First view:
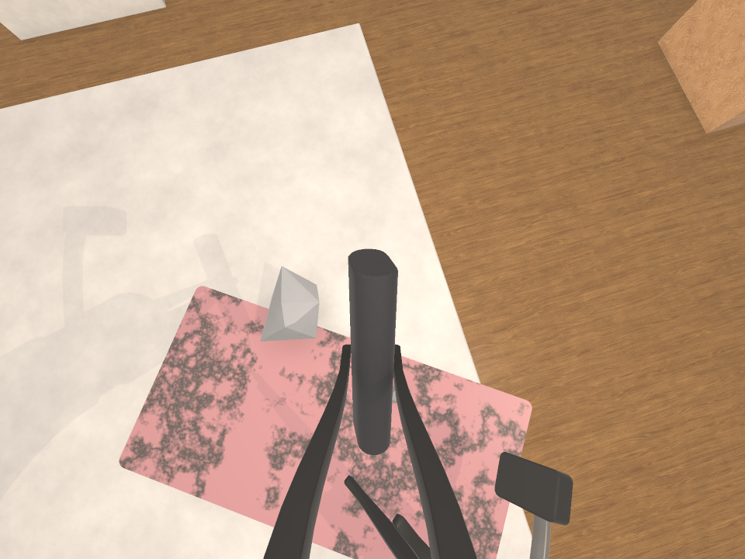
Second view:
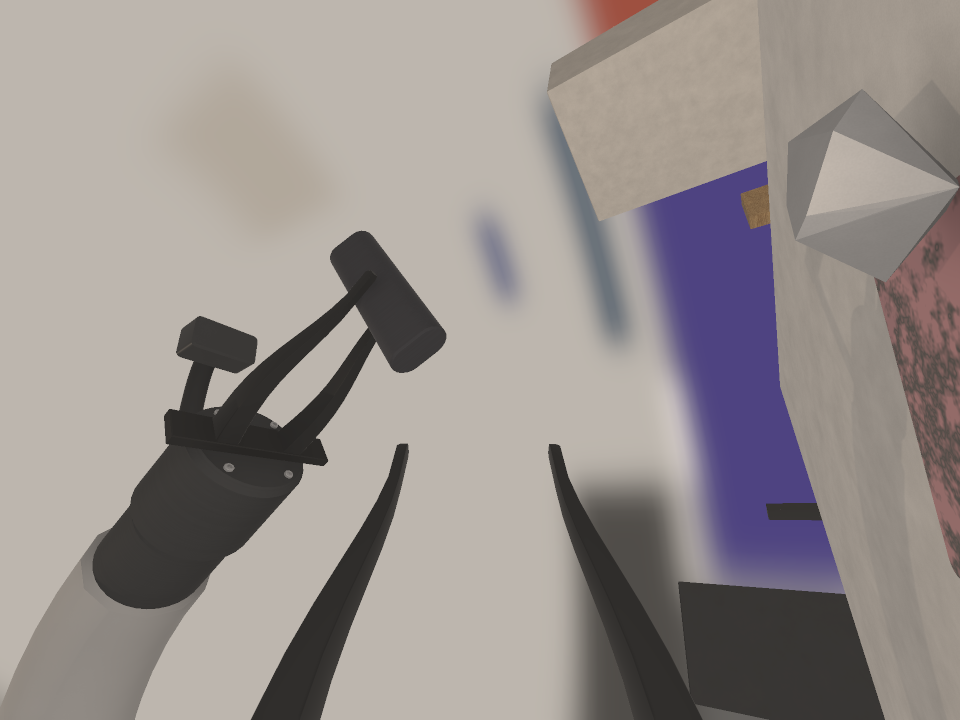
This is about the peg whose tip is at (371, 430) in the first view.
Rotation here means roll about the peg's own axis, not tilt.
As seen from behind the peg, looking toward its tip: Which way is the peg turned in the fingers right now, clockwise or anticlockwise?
Anticlockwise
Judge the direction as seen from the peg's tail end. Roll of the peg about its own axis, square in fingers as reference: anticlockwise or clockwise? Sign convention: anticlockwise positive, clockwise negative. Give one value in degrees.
13
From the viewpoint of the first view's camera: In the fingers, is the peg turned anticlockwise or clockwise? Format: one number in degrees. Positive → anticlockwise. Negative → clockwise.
13
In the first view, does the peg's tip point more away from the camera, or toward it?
Away
